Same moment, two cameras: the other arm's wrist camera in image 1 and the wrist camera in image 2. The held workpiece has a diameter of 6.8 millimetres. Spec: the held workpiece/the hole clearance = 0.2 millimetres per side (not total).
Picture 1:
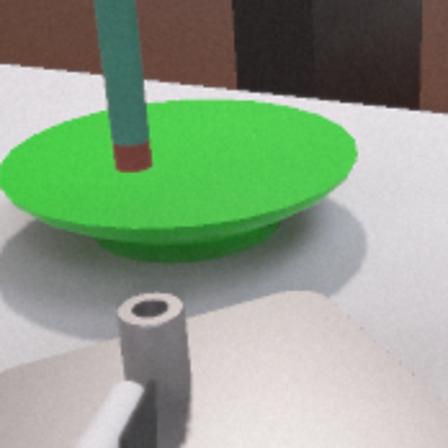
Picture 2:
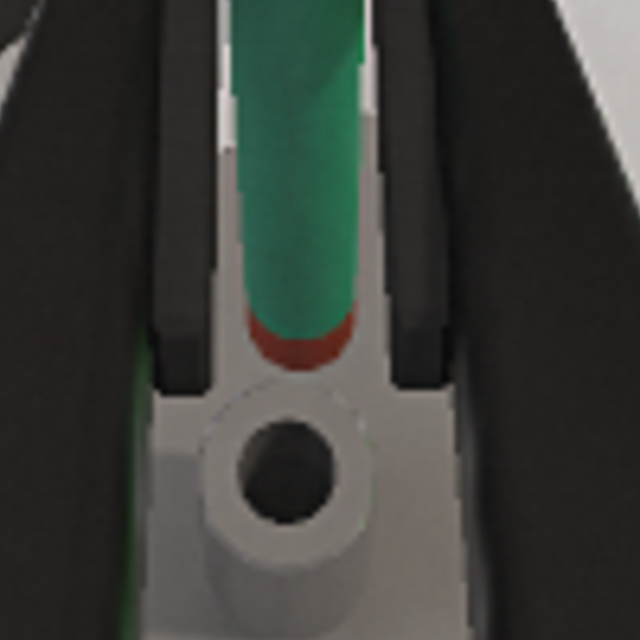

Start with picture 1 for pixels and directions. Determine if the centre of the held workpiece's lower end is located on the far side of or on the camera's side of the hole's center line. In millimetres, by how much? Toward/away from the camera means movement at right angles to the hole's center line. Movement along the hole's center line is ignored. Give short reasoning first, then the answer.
Picture 1: leading end at [134, 166], hole at [150, 308]
Picture 2: leading end at [300, 315], hole at [286, 471]
Let g be the gap along the axis, d the offset away from picture 1's camera, and s the offset to the right in picture 1
s ≈ 0.1 mm
In picture 1 it looks 26.2 mm out along the axis: 0.87 g + 0.49 d = 26.2
In picture 2 it looks 1.2 mm across the axis (right is positive): 1.0 d + 0.04 s = 1.2
Solving: g = 29.4 mm, d = 1.2 mm
So: 1.2 mm to the far side
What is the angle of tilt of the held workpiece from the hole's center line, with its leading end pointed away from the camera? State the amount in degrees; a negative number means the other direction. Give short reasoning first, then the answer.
If it were straight, the held workpiece would be seen about 69° from end-on
It's seen about 69° from end-on
Its top leans 69 - 69 = 0°
So: 0
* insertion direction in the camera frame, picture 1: [0.01, 0.90, 0.43]
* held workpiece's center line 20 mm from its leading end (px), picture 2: [298, 180]
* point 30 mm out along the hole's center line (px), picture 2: [281, 313]
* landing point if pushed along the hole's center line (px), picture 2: [303, 471]
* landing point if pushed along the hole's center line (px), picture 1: [150, 305]
